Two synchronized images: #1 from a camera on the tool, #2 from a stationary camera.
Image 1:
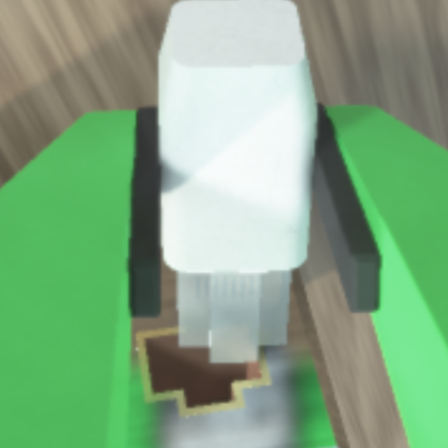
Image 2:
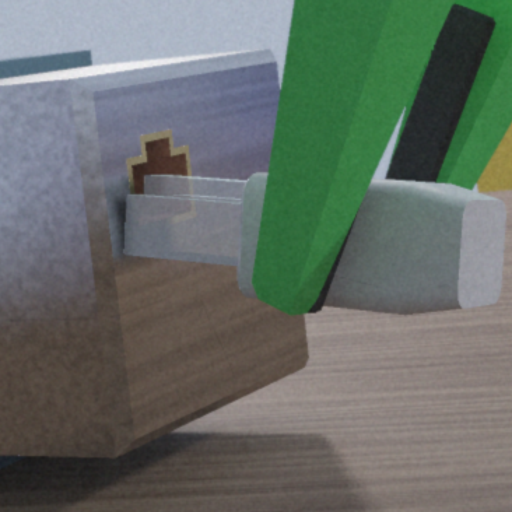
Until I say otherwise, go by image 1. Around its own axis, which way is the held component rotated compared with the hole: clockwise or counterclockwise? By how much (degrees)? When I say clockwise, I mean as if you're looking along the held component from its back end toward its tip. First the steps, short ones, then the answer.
Across its tip, its midline runs from x=178, y=324 to x=283, y=322
Matched to the hole, that would run from x=179, y=329 to x=282, y=316
So it's rolled about 8° clockwise
Answer: clockwise, 8°
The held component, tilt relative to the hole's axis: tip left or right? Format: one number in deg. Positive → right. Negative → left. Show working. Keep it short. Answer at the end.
Tip at x=230, y=323
30 mm back along its center line: x=234, y=114
If it were straight, that would be at x=236, y=140
The difference has a component of 2.1 px left
At about 10.62 px/mm, that's 2.1 / 10.62 = 0.2 mm
Its back end leans asin(0.2 / 30) = 0° that way
Answer: 0
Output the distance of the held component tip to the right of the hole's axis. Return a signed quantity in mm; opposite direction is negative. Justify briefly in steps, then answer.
Tip at x=230, y=323, hole at x=202, y=358
Gap along the axis ≈ 0.5 mm
Pushed straight in, it lands at x=230, y=325
Its miss has a component of 27.9 px right
Scale that way ≈ 9.13 px/mm
Offset = 27.9 / 9.13 = 3.1 mm
Answer: 3.1
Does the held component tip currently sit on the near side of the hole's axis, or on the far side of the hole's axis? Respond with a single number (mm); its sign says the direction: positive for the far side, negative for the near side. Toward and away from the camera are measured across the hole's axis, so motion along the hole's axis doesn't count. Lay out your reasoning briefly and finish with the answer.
Image 1: tip at x=230, y=323, hole at x=202, y=358
Image 2: tip at x=152, y=223, hole at x=162, y=188
Let g be the gap along the axis, d the offset away from image 1's camera, and s the offset to the right in image 1
s ≈ 3.1 mm
In image 1 it looks 3.7 mm out along the axis: 0.53 g + 0.85 d - 0.02 s = 3.7
In image 2 it looks -1.4 mm out along the axis: 0.85 g - 0.05 d - 0.52 s = -1.4
Solving: g = 0.5 mm, d = 4.1 mm
Answer: 4.1
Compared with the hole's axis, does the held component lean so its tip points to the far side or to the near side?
near side
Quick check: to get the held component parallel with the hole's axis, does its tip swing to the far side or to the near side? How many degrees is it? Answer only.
far side, 7°
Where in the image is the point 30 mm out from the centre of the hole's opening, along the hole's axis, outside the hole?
x=202, y=177
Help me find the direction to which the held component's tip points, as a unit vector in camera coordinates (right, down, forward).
[0.02, 0.83, 0.56]
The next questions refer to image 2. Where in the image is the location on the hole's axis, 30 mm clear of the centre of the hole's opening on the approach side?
x=402, y=174
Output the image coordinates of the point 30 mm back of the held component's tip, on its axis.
x=395, y=245
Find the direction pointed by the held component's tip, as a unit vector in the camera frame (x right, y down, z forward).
[-0.87, -0.09, 0.49]
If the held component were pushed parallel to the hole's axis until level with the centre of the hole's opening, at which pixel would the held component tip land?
x=148, y=223
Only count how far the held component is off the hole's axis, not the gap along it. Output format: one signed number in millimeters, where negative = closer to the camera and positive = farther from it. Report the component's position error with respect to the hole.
-3.4
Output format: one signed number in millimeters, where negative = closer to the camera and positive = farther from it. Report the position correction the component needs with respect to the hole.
3.4
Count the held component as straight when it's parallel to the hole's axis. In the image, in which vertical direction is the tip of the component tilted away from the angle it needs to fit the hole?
Up
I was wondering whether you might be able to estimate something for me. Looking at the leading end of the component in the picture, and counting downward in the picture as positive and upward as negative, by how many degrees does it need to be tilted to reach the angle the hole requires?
+7°
